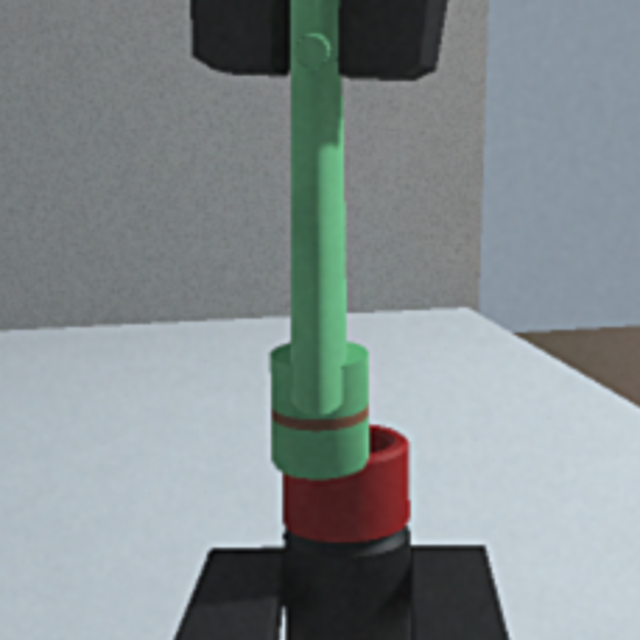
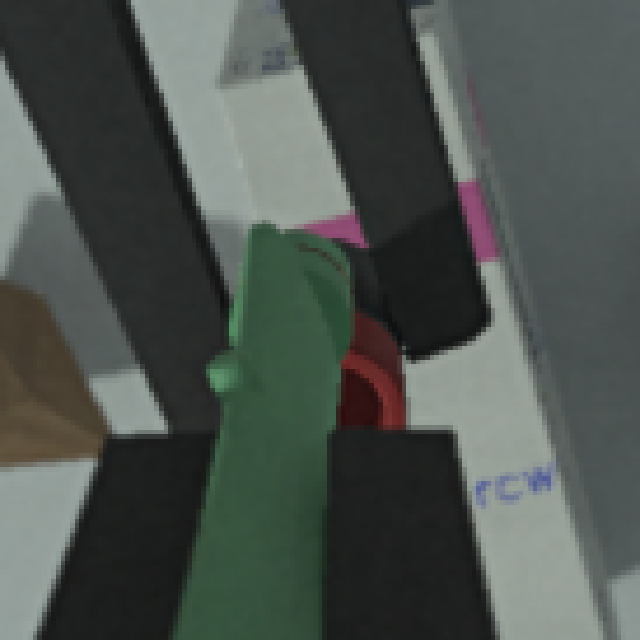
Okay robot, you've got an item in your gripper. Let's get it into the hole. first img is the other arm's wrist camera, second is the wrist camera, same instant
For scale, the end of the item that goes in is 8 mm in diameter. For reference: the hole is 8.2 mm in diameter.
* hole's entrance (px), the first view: (345, 440)
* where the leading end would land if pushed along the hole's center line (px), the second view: (295, 275)
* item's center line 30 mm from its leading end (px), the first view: (317, 98)
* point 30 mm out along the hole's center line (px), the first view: (340, 108)
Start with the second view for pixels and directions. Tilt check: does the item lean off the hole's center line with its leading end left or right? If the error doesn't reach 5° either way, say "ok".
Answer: ok
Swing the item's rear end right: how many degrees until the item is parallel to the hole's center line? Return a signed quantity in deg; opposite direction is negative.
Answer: 1
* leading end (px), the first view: (320, 461)
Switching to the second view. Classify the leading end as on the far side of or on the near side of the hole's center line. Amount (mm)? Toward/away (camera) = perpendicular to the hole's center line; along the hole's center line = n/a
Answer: near side, 11 mm
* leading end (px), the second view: (295, 283)
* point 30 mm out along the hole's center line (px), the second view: (330, 633)
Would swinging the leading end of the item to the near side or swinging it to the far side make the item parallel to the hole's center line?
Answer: near side
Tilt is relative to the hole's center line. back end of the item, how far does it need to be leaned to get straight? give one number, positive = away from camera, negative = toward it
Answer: +2°
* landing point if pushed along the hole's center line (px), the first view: (320, 481)
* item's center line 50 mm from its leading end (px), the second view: (261, 607)
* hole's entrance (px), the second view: (327, 422)
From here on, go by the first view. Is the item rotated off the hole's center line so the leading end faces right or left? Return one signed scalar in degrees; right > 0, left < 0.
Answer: -1
